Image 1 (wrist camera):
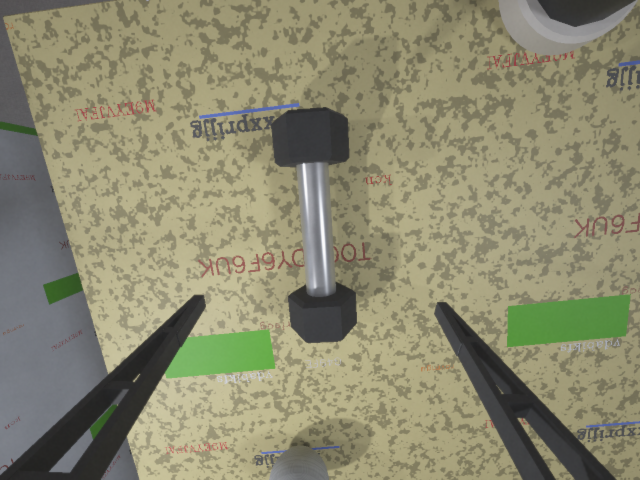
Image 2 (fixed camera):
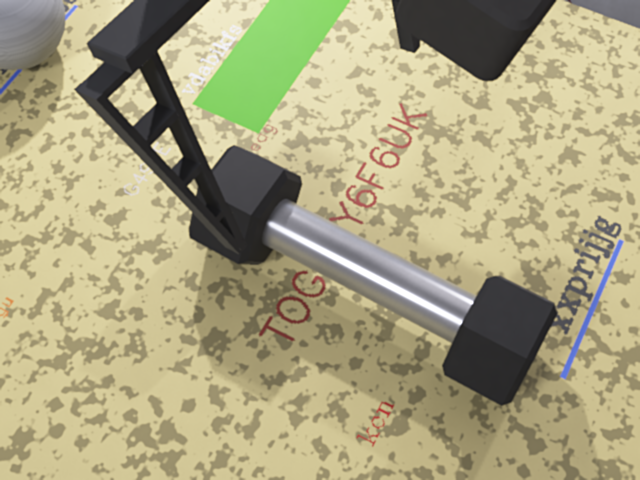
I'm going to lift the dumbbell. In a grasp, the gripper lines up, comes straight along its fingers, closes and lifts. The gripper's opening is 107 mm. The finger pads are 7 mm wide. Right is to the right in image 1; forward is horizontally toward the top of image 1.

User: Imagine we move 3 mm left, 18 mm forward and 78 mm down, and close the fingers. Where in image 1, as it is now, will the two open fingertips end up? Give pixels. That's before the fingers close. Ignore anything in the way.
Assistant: (245, 234) and (390, 238)

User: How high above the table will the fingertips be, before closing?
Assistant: 36 mm

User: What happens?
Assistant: It slips out as the fingers close.
